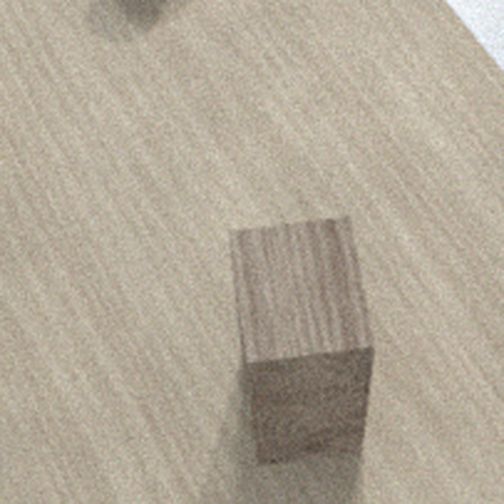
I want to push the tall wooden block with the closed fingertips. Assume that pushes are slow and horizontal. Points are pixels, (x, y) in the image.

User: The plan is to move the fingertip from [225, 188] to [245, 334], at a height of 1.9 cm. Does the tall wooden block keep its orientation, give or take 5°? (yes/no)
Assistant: no
